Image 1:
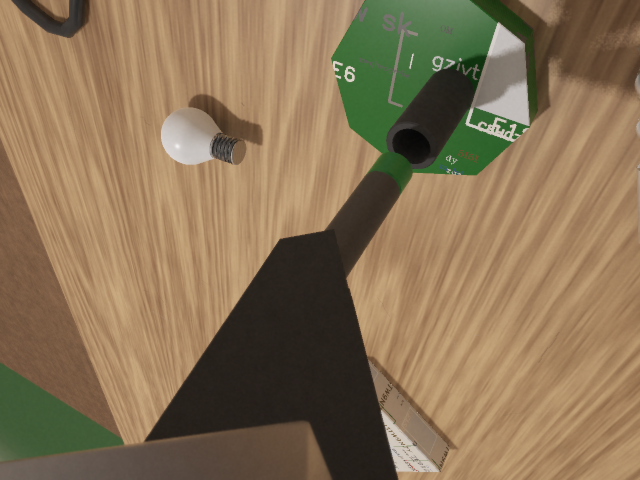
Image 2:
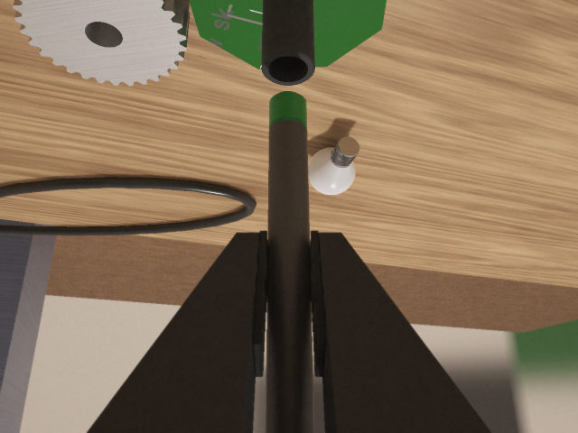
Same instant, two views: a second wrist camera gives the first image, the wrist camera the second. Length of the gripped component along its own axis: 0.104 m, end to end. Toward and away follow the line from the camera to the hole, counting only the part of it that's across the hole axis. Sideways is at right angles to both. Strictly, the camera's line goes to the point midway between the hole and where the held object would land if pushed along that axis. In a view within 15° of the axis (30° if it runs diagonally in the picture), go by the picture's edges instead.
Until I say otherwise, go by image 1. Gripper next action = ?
It's lined up and straight, so push it straight in.
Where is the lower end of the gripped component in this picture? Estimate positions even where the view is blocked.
(395, 166)
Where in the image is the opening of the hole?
(411, 146)
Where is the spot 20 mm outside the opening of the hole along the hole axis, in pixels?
(383, 185)
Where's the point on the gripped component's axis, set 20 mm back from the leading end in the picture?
(366, 209)
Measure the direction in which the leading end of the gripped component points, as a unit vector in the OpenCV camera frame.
[0.46, -0.63, 0.62]
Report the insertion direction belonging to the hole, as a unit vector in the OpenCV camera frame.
[0.47, -0.62, 0.62]
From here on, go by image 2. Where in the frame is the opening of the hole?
(288, 69)
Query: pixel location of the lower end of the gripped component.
(287, 100)
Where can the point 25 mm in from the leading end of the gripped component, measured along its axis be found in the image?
(288, 177)
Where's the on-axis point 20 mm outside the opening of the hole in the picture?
(288, 127)
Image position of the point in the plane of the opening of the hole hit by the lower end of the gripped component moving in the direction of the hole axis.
(287, 70)
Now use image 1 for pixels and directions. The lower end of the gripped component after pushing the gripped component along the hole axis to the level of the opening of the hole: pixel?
(410, 146)
